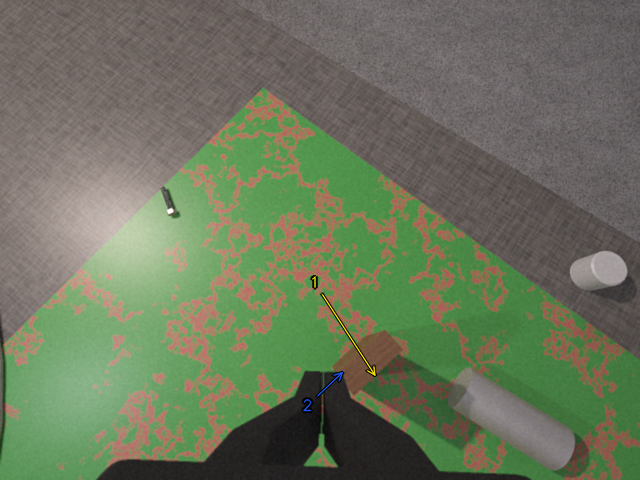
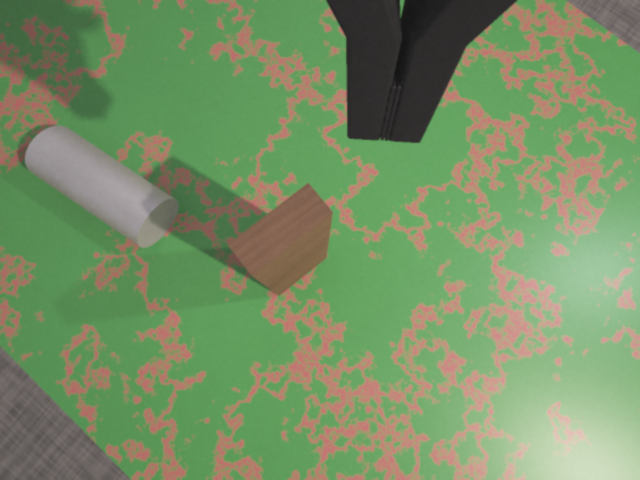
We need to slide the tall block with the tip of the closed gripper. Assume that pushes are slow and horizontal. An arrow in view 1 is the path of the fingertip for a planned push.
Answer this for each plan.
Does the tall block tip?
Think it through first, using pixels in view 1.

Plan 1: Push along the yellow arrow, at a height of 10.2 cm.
Center of mass: (360, 359)
Path: (322, 294) to (374, 375)
The push is 10.2 cm up, and the edge of the base is 0.8 cm past the center of mass.
Tipping takes table friction over about 0.1, and most tables have more.
Answer: Yes
